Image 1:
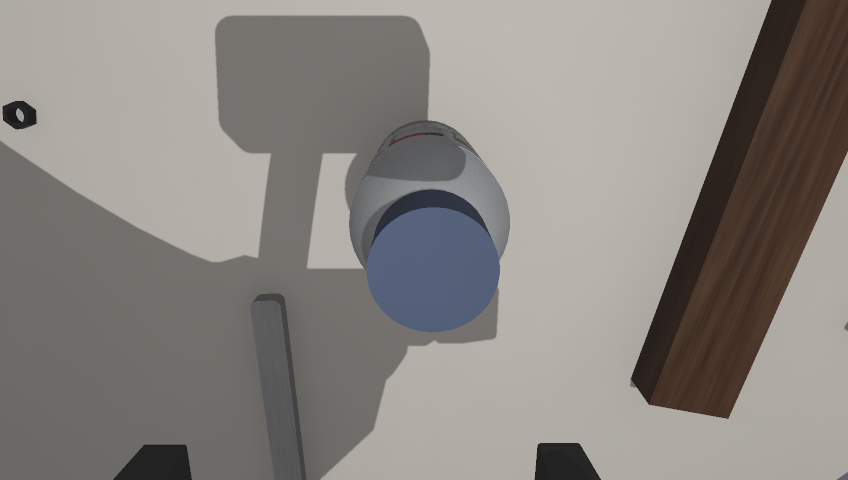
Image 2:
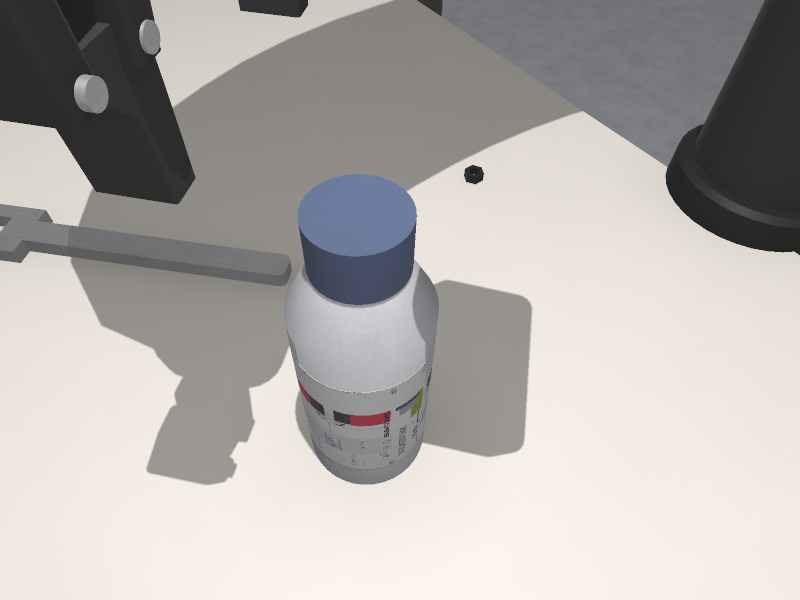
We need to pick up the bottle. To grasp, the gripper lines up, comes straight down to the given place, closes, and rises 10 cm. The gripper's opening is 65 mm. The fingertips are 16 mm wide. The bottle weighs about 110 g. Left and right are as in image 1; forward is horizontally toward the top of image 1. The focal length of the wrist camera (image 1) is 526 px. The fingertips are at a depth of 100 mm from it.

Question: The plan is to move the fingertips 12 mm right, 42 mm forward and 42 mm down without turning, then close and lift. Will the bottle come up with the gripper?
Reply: Yes
